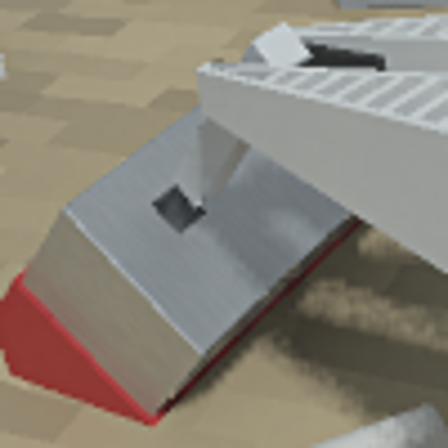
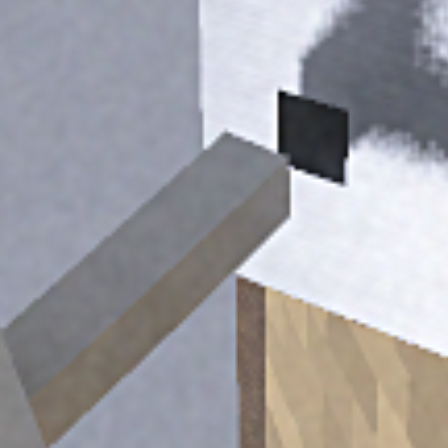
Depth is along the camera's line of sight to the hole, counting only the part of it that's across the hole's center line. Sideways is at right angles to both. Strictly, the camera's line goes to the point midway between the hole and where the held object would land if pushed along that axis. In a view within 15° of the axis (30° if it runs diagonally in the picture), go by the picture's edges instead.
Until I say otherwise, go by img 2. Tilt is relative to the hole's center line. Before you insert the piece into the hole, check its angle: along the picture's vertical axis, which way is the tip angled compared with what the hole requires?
Up
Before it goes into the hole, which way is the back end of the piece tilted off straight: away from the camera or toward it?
The back end is tilted 7.1° away from the camera.
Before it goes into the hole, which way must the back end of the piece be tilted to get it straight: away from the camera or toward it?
The back end must be tilted 7.1° toward the camera.
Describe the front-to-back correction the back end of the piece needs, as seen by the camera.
Leaning toward the camera
